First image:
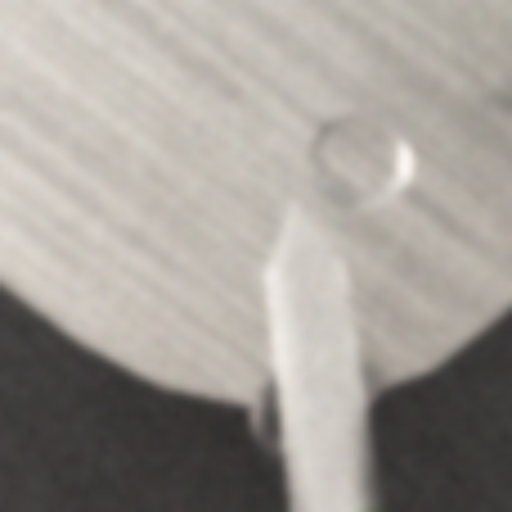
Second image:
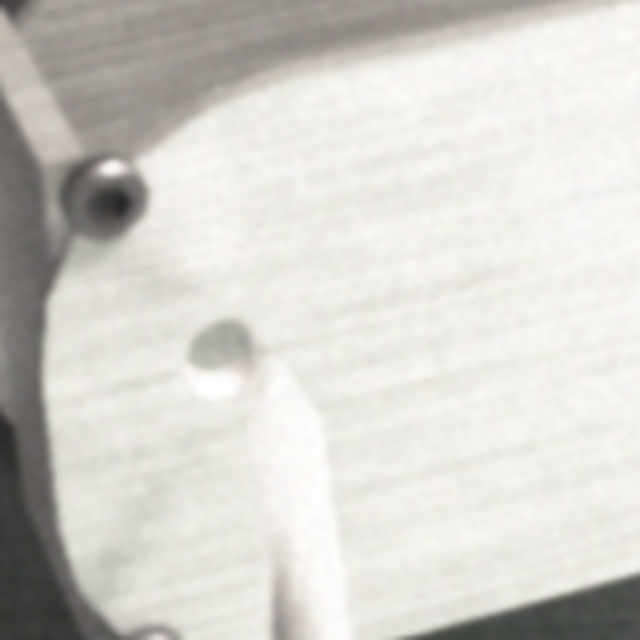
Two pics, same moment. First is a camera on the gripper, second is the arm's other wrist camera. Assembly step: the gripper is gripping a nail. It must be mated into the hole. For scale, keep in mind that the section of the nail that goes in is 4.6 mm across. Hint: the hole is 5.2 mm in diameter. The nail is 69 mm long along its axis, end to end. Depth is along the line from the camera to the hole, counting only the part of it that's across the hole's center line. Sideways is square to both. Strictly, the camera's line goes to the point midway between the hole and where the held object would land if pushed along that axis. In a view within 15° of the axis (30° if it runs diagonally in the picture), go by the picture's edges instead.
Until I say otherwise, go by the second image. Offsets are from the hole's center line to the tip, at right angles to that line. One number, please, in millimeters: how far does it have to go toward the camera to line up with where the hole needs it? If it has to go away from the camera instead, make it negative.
-1.5 mm

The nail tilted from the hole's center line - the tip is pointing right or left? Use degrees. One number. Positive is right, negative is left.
14

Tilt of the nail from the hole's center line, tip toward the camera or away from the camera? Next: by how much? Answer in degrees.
Away, 8°
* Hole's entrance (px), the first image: (359, 162)
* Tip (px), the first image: (298, 207)
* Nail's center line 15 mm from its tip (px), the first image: (317, 360)
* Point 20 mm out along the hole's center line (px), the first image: (321, 303)
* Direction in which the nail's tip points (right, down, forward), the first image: [-0.05, -0.53, 0.84]
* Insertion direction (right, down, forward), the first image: [0.15, -0.36, 0.92]
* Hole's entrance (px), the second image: (224, 357)
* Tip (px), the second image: (277, 369)
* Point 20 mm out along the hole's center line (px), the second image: (321, 525)
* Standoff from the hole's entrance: 5.9 mm
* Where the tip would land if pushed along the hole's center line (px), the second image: (249, 323)
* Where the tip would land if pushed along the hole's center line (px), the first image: (309, 169)

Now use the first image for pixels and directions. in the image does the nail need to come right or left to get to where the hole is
right

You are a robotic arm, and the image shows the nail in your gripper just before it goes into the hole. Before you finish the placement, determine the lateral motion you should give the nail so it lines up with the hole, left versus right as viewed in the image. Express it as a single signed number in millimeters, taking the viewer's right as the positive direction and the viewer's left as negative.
+2.8 mm
